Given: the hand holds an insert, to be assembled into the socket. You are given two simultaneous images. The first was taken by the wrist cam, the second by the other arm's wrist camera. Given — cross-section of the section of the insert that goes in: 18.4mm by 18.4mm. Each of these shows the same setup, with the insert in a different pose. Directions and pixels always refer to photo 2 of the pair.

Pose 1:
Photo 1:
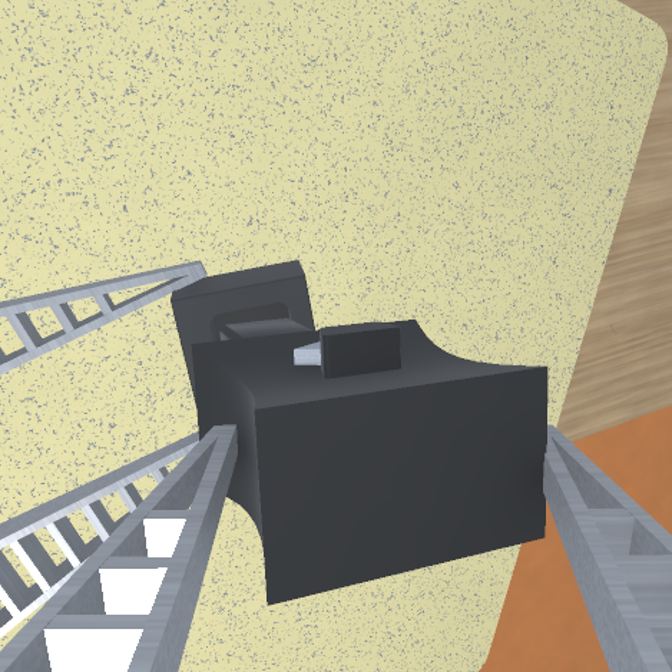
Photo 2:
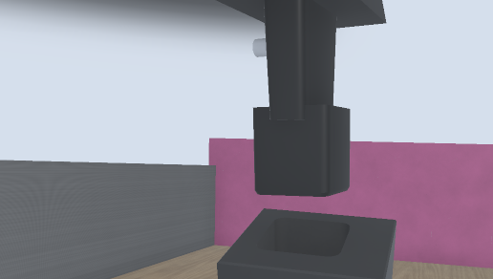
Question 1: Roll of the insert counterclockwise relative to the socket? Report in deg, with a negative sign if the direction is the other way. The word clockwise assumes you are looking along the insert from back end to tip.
-8
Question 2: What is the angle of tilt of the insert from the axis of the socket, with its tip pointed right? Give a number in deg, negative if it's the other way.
0
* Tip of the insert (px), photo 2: (303, 192)
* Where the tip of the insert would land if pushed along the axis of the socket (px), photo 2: (303, 234)
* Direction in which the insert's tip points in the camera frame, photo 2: [0.01, 0.98, 0.17]
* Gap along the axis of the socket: 11.2 mm

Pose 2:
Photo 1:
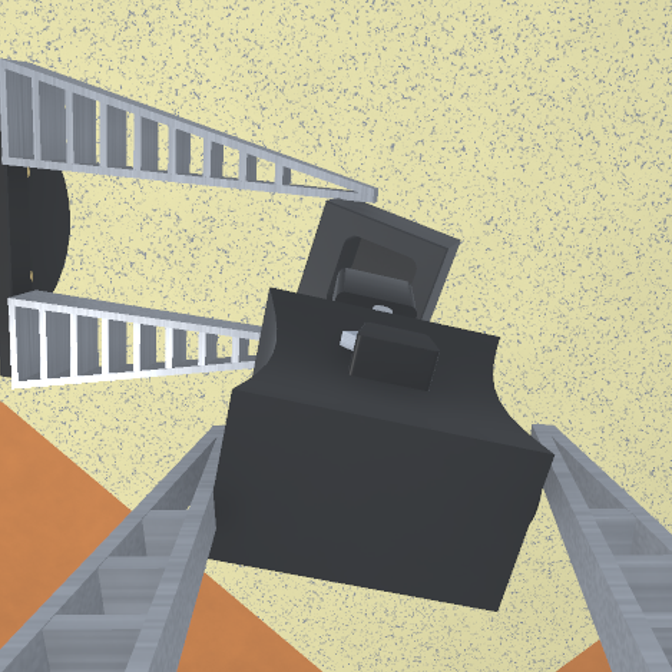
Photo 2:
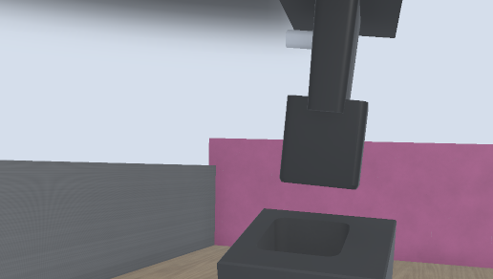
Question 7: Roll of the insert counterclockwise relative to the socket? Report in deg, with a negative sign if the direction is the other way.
5
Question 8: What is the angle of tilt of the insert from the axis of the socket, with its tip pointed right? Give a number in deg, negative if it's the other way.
-6
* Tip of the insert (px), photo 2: (320, 185)
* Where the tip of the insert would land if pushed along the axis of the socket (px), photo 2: (320, 230)
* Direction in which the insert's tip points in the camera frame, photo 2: [-0.10, 0.99, 0.12]
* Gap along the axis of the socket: 12.0 mm

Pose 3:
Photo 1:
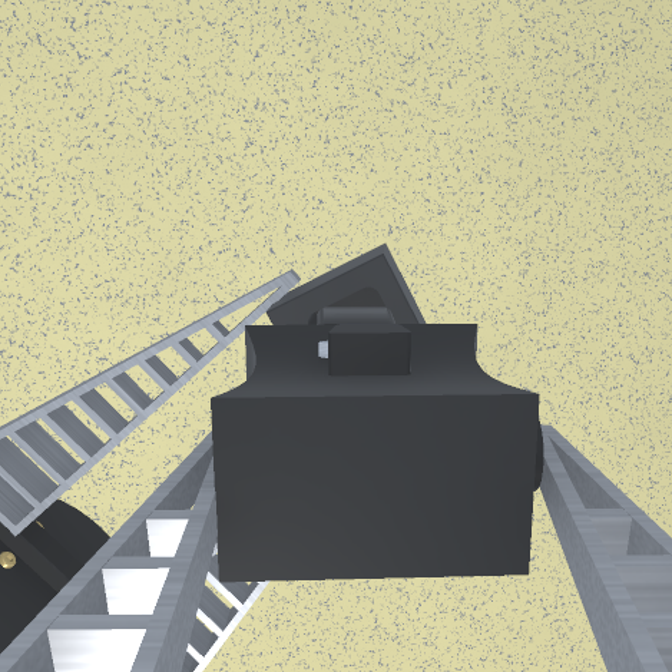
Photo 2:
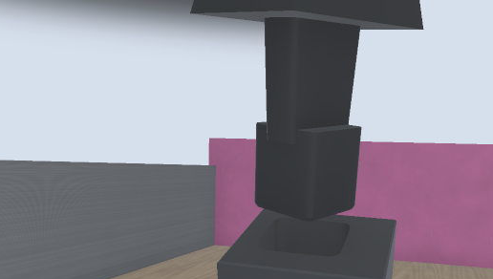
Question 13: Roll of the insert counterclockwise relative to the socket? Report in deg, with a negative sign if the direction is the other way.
-27
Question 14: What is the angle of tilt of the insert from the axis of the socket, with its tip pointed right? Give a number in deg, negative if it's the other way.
-3
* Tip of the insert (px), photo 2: (304, 206)
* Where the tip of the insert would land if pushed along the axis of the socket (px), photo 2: (304, 235)
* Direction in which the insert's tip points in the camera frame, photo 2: [-0.04, 0.95, 0.32]
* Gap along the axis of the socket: 7.6 mm
